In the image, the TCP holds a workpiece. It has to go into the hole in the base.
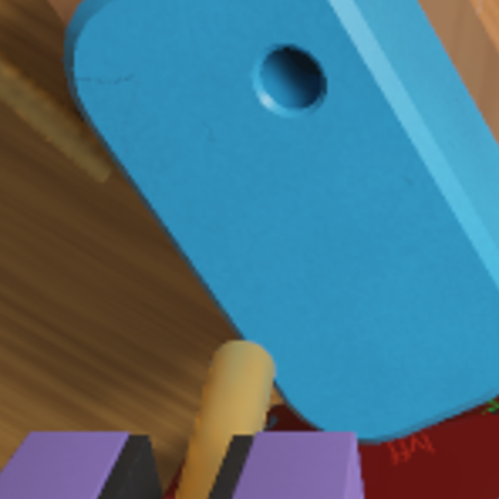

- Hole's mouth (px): [289, 81]
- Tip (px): [243, 367]
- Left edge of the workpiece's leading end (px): [211, 368]
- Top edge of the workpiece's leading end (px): [238, 340]
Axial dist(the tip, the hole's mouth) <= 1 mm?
No
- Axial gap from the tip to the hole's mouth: 27.3 mm
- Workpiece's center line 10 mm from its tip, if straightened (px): [213, 420]
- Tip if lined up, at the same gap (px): [213, 184]
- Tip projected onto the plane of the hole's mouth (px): [310, 246]
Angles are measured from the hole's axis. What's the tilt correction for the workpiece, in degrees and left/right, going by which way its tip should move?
8° right
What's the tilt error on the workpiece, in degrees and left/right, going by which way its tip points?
8° left
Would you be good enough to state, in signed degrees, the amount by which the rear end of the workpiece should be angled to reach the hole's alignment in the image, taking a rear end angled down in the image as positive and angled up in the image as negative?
-3°
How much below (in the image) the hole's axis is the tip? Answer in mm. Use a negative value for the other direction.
18.1
